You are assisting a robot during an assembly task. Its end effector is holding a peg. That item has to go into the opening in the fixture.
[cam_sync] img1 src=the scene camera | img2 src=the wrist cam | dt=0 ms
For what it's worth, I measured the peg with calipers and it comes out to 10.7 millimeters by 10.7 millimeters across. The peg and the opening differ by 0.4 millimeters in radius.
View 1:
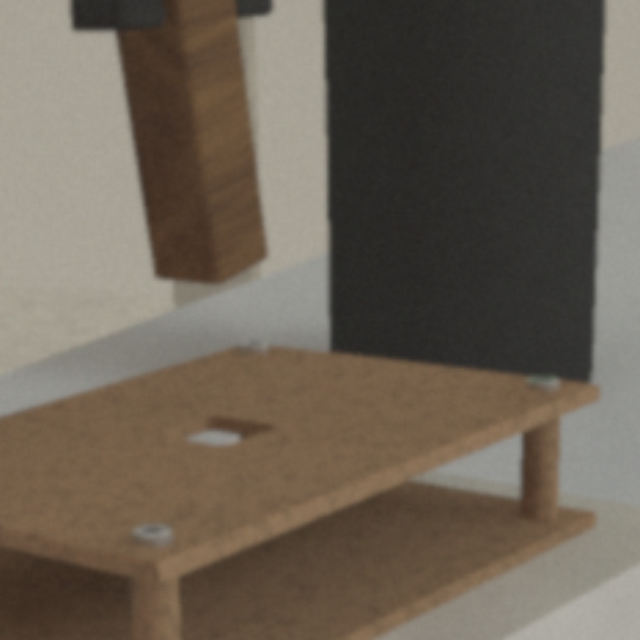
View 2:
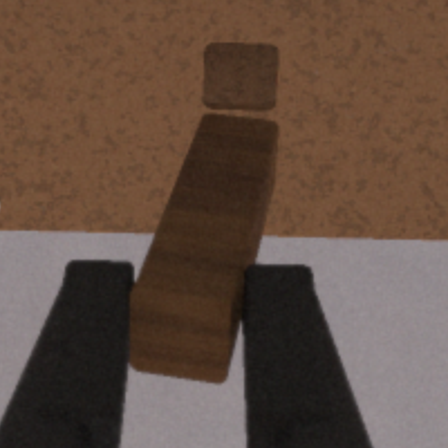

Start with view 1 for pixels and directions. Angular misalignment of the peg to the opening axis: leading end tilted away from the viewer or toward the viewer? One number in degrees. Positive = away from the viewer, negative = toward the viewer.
9

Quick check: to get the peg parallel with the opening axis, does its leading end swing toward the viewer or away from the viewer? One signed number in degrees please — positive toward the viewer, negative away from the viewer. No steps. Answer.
9

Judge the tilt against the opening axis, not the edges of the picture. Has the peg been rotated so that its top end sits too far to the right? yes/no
no
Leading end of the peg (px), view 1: (211, 266)
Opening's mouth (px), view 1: (216, 429)
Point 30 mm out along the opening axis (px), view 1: (208, 190)
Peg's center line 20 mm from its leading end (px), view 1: (187, 105)
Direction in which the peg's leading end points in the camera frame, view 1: [0.18, 0.88, 0.45]
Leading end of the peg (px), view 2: (238, 151)
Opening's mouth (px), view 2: (240, 76)
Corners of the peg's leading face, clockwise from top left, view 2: (201, 111), (279, 121), (275, 189), (199, 179)
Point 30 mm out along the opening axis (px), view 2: (245, 183)
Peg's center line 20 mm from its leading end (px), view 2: (210, 237)
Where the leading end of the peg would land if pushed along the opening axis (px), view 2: (235, 80)
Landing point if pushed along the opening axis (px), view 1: (216, 431)
